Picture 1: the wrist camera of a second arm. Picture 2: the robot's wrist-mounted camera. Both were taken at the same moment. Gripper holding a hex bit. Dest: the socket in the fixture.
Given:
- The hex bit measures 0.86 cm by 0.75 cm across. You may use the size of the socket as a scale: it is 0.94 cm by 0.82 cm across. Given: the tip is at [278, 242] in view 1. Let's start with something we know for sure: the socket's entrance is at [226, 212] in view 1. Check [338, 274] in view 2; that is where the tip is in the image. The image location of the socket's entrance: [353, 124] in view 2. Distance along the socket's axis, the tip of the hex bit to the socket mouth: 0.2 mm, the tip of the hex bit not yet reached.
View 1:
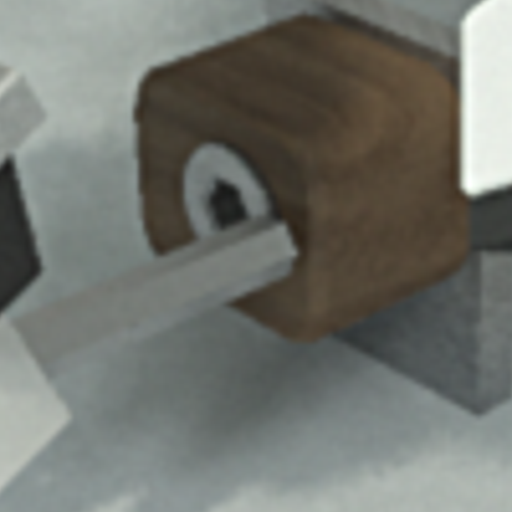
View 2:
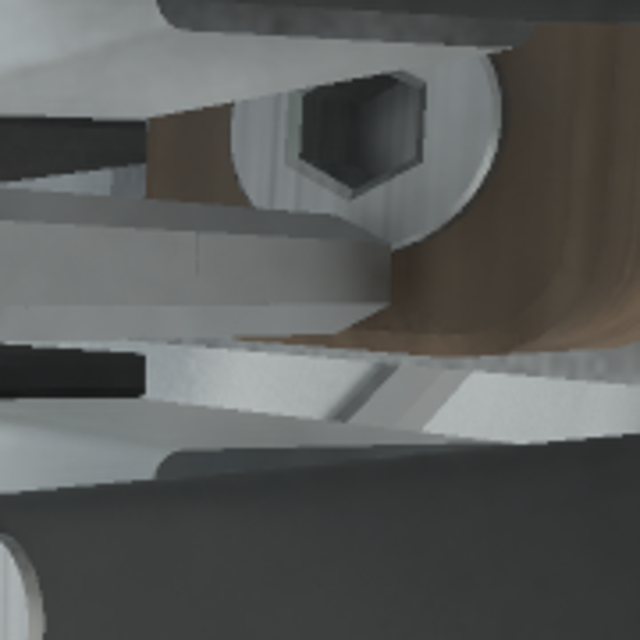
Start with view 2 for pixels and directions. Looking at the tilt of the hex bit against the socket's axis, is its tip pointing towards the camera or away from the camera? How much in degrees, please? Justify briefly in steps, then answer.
If it were straight, the hex bit would be seen about 24° from end-on
It's seen about 23° from end-on
Its rear end leans 24 - 23 = 1° towards the camera, so its tip points away from the camera
=> Away, 1°

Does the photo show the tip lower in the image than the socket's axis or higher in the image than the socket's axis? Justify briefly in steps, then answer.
Tip at [338, 274], socket at [353, 124]
Gap along the axis ≈ 0.2 mm
Pushed straight in, it lands at [339, 274]
Its miss has a component of 150.6 px down in the image
Scale that way ≈ 13.87 px/mm
Offset = 150.6 / 13.87 = 10.9 mm
=> Lower

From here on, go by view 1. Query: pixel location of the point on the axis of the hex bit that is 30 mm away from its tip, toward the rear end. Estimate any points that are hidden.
[95, 321]

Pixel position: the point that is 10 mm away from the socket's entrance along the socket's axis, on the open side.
[168, 237]

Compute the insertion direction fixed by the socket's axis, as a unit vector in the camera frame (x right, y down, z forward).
[0.76, -0.38, 0.52]

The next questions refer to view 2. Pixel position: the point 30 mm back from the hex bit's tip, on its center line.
[114, 268]

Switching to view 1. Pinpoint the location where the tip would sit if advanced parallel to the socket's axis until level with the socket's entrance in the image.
[279, 242]
